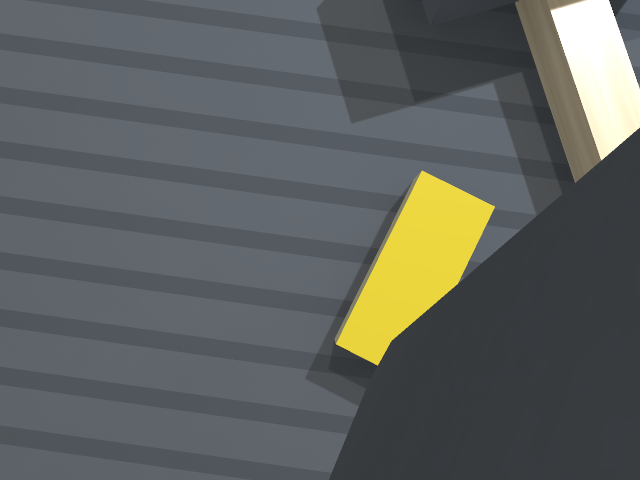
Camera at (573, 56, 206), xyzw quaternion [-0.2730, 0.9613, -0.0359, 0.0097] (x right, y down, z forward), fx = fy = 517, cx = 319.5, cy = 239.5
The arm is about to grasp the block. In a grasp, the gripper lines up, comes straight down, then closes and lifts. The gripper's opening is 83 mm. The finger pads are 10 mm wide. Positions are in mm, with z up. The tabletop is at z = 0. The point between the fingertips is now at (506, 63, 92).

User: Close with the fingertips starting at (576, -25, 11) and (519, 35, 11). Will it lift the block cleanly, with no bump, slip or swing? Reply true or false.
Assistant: false
